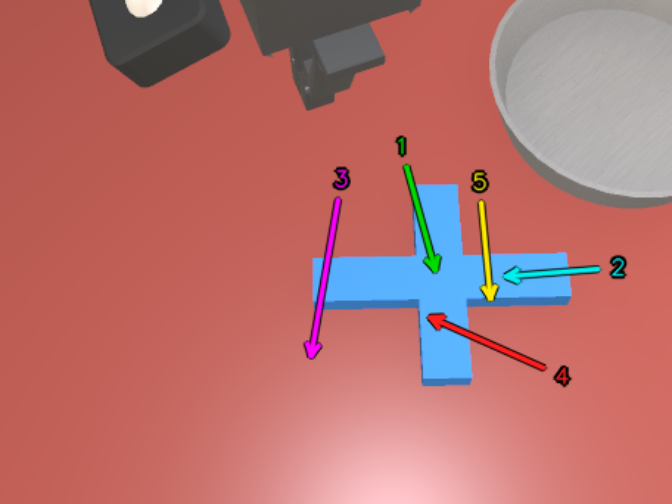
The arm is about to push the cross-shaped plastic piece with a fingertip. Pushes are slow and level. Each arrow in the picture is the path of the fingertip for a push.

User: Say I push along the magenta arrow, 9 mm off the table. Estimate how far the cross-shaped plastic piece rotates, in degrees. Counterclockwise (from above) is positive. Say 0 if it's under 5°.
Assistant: 38
